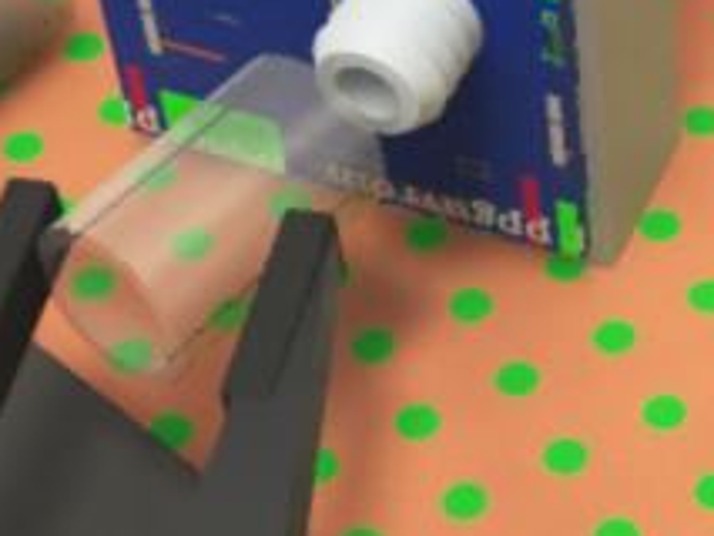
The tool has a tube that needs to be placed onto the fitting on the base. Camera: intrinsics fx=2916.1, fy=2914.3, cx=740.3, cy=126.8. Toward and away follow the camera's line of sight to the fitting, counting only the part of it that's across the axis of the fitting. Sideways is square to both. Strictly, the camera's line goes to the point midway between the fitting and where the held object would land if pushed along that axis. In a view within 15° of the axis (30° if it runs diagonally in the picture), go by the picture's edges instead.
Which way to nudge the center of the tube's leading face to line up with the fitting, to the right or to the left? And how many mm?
2.7 mm right
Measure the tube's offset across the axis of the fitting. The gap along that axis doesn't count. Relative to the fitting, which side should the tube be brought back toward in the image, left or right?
Right
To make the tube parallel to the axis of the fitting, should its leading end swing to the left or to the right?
Left
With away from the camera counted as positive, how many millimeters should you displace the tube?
-5.9 mm
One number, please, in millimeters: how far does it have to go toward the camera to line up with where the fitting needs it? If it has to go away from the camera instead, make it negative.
+5.9 mm
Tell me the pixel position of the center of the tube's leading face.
(315, 131)
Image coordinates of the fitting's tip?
(367, 93)
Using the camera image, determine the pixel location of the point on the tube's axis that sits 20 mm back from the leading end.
(201, 229)
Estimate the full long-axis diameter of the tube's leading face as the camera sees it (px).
188
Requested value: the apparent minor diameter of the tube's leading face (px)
94
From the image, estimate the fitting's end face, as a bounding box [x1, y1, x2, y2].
[315, 51, 418, 133]
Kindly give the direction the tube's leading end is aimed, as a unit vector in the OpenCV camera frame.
[0.58, -0.57, 0.59]
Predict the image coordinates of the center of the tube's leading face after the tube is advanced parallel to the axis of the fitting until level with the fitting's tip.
(332, 104)
